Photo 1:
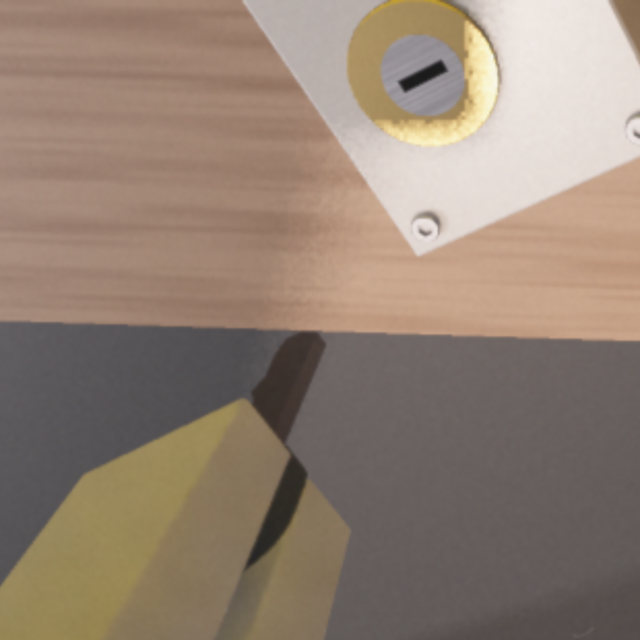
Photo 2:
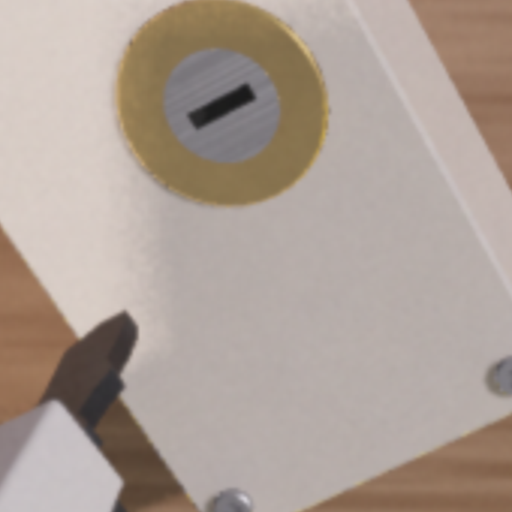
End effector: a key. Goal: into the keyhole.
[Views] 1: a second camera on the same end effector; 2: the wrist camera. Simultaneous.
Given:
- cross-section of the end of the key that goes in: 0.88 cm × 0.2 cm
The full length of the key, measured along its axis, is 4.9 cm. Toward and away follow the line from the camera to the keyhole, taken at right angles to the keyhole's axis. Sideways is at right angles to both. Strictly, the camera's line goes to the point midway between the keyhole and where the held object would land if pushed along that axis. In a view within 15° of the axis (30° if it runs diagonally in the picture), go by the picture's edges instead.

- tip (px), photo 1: (298, 341)
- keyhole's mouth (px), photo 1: (422, 76)
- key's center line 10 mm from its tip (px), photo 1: (280, 380)
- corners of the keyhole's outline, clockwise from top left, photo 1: (397, 81), (441, 58), (448, 70), (404, 93)
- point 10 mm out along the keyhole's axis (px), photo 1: (414, 99)
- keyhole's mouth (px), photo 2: (221, 106)
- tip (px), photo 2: (120, 323)
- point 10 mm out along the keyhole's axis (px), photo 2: (207, 128)
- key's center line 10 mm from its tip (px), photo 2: (93, 381)
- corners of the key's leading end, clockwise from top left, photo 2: (101, 320), (125, 308), (139, 326), (114, 338)
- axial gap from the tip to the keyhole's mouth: 78.6 mm
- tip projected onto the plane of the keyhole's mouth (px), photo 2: (256, 88)
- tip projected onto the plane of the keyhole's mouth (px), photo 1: (398, 88)
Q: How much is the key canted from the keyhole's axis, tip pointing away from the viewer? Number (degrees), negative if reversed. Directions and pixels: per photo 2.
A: -6
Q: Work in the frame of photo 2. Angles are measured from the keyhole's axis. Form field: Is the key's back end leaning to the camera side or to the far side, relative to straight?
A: The back end leans 6° to the far side.
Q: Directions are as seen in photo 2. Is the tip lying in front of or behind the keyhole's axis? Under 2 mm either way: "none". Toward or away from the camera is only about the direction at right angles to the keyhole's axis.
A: in front
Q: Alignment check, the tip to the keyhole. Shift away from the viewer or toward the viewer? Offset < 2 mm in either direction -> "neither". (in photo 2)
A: away
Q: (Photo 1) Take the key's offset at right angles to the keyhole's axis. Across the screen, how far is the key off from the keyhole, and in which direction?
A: 3.2 mm to the left
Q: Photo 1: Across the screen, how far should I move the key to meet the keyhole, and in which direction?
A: 3.2 mm to the right
